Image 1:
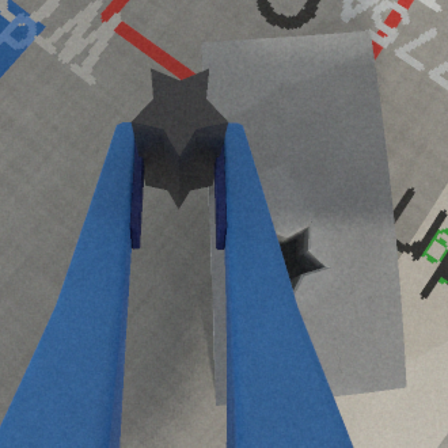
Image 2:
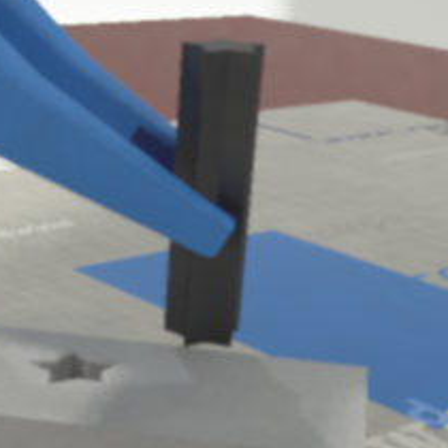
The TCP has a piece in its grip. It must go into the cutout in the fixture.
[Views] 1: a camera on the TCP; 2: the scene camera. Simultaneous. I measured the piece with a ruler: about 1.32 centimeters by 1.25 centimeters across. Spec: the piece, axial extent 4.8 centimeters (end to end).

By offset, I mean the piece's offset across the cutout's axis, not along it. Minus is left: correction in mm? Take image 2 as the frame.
-20.7 mm

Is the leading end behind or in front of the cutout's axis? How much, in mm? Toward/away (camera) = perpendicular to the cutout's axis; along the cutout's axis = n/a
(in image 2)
17.7 mm behind

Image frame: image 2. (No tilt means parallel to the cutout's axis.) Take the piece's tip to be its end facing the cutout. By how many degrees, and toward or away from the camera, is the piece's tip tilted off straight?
2 degrees, away from the camera.

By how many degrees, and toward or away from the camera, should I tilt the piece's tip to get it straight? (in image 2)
2 degrees, toward the camera.
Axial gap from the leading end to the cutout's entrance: 0.4 mm
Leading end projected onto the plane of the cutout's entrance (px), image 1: (179, 175)

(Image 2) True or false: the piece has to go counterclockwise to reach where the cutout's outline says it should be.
True.

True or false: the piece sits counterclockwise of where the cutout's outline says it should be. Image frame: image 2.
False.
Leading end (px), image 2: (202, 334)
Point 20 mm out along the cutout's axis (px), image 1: (301, 248)
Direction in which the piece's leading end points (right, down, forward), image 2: [-0.04, 0.88, 0.47]
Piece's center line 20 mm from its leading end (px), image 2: (211, 222)
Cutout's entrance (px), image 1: (288, 258)
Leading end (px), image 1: (179, 175)
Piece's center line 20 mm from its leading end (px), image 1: (179, 153)
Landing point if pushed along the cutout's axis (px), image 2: (202, 336)
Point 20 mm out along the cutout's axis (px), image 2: (80, 246)
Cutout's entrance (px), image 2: (76, 367)

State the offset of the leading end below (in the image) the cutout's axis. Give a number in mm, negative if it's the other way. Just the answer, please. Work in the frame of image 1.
-17.6

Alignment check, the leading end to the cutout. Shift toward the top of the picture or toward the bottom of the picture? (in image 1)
Down
